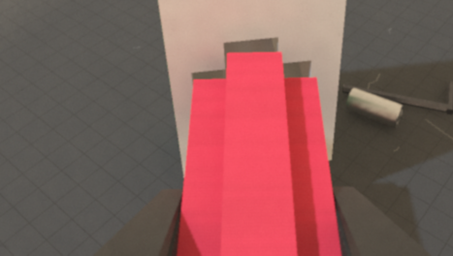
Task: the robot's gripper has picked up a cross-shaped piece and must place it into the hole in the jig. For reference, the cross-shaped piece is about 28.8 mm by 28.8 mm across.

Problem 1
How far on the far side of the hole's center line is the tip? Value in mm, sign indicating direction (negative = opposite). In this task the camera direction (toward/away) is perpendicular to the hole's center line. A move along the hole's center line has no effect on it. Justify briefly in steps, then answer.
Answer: Tip at [255, 96], hole at [252, 86]
Gap along the axis ≈ 5.9 mm
Pushed straight in, it lands at [252, 80]
Its miss has a component of 6.1 px nearer to the camera
Scale that way ≈ 2.94 px/mm
Offset = 6.1 / 2.94 = 2.1 mm
=> -2.1
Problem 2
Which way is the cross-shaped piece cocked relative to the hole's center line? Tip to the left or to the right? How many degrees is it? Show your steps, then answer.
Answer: Tip at [255, 96]
30 mm back along its center line: [257, 207]
If it were straight, that would be at [276, 200]
The difference has a component of 19.3 px to the left
At about 5.01 px/mm, that's 19.3 / 5.01 = 3.9 mm
Its back end leans asin(3.9 / 30) = 7° that way, so its tip points to the right
=> 7° right
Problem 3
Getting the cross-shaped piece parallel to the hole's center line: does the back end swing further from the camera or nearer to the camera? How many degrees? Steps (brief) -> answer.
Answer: Tip at [255, 96]
30 mm back along its center line: [257, 207]
If it were straight, that would be at [276, 200]
The difference has a component of 4.2 px further from the camera
At about 3.05 px/mm, that's 4.2 / 3.05 = 1.4 mm
Its back end leans asin(1.4 / 30) = 3° that way, so its tip points nearer to the camera
=> 3° nearer
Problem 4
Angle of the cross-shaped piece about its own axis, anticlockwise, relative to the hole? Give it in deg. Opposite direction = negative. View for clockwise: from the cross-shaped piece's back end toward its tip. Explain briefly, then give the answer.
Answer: Across its tip, its midline runs from [195, 97] to [315, 95]
Matched to the hole, that would run from [195, 97] to [315, 95]
So it's rolled about 0°
=> 0
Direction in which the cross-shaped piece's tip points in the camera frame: [0.00, -0.64, 0.77]
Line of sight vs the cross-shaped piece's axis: 47°
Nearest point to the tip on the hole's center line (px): [255, 102]
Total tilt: 8°
